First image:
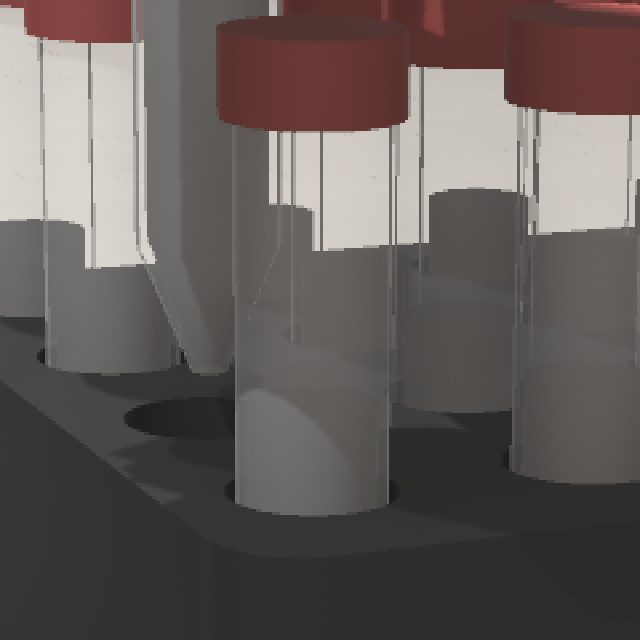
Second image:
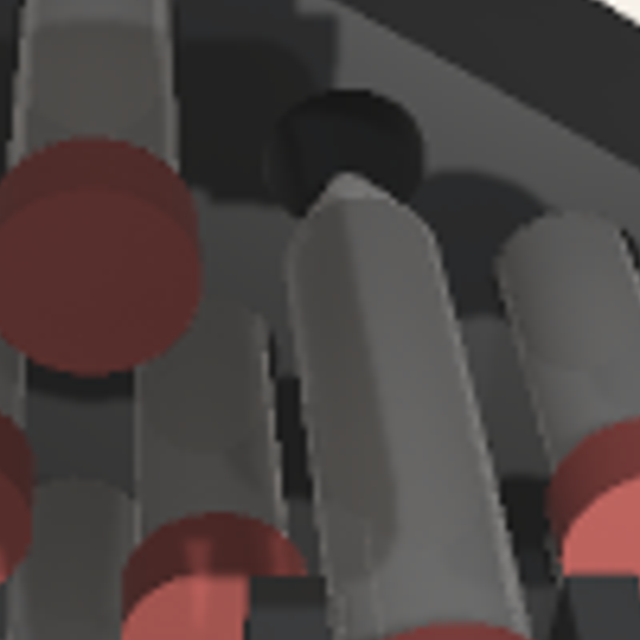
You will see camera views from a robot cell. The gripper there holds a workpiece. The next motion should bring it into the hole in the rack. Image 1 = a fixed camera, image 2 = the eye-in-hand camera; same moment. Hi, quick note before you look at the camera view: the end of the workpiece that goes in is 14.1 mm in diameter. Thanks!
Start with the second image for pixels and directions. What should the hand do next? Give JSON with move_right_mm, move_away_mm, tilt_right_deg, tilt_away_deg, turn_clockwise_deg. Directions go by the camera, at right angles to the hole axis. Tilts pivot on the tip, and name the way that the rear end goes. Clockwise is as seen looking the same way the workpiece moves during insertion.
{"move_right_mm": 0.3, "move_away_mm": -0.3, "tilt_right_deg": 0, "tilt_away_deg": 0, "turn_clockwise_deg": 0}
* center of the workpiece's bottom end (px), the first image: [209, 370]
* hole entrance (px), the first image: [205, 418]
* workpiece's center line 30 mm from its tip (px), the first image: [207, 64]
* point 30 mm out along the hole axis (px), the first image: [202, 115]
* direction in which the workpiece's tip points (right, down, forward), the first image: [-0.02, 0.95, 0.31]
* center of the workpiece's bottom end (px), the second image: [347, 189]
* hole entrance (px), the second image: [344, 161]
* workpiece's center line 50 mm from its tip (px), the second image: [413, 537]
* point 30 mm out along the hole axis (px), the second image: [379, 338]
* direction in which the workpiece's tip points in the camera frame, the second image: [0.00, -0.63, 0.78]
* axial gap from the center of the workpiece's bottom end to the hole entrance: 4.8 mm
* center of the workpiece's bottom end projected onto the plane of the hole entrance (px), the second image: [342, 164]
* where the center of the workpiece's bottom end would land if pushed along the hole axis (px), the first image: [209, 417]
